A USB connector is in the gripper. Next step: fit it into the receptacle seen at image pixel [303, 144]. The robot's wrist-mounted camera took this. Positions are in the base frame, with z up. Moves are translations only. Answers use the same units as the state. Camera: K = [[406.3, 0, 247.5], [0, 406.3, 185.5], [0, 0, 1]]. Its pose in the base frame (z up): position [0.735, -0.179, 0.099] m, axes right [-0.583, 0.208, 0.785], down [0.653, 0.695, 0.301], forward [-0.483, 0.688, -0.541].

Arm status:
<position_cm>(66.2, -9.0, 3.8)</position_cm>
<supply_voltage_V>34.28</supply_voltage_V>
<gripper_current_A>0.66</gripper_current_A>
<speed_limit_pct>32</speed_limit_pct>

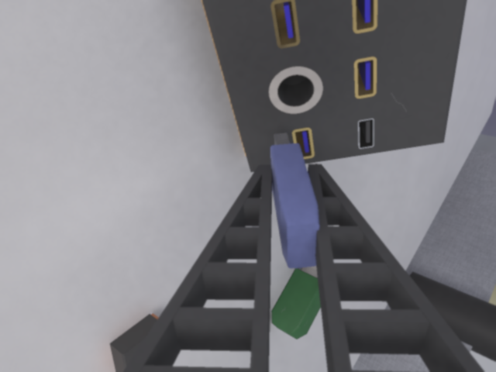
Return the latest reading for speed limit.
32%

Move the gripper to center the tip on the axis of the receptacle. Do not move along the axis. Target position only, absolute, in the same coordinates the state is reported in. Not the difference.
(65.7, -8.4, 4.4)

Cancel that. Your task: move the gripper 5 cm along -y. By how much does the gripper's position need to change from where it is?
(0.0, -5.0, 0.0)
